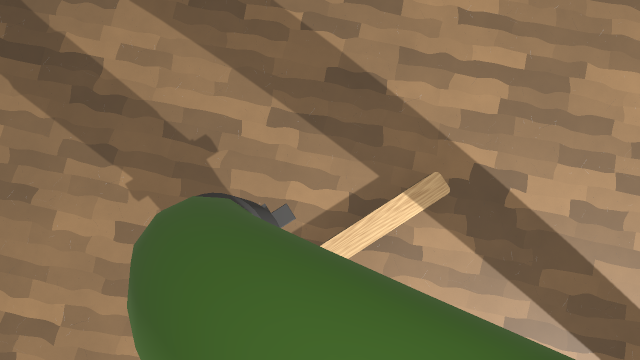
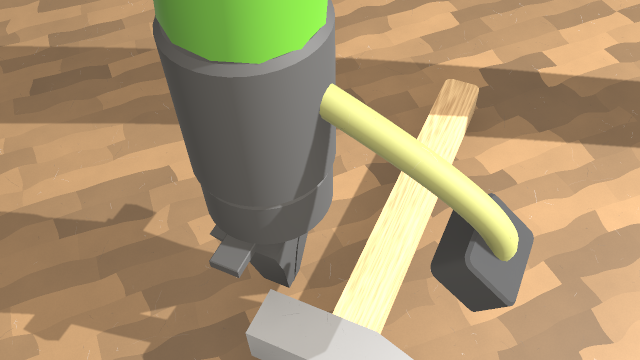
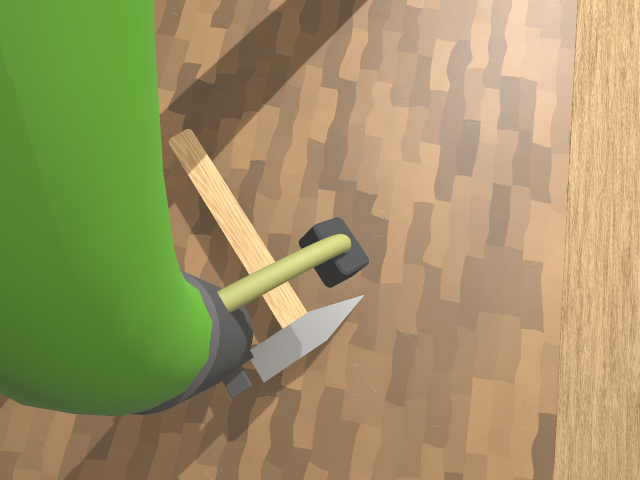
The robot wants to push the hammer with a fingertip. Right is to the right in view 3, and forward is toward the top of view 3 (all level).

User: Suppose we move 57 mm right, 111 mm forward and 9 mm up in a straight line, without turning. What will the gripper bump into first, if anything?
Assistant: The hammer
